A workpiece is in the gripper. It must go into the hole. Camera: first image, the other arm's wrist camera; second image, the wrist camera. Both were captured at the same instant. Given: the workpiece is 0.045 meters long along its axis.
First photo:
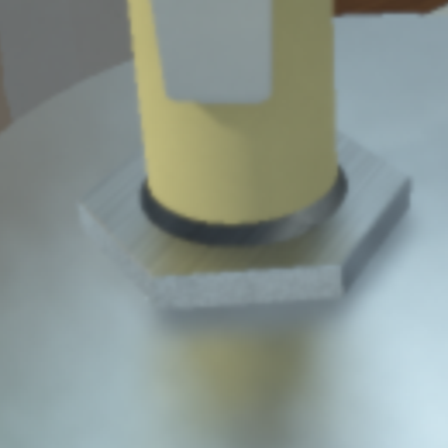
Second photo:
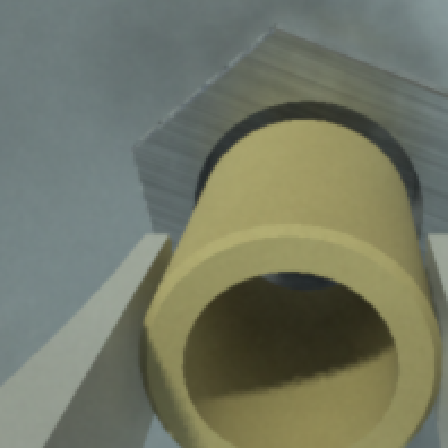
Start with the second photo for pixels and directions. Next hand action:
It's lined up and straight, so push it straight in.
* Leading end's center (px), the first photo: [242, 171]
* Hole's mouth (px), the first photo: [243, 187]
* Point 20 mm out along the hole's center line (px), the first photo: [235, 84]
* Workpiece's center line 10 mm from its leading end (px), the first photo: [238, 120]
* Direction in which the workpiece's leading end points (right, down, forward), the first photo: [0.01, 0.89, 0.46]
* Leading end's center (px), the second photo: [305, 223]
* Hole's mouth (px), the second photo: [308, 214]
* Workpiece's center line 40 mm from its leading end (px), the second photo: [293, 346]
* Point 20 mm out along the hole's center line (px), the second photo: [303, 263]
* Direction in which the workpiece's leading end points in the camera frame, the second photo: [0.00, -0.37, 0.93]
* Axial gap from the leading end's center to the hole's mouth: 4 mm
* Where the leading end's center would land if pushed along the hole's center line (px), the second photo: [306, 215]
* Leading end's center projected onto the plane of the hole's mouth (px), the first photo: [244, 188]
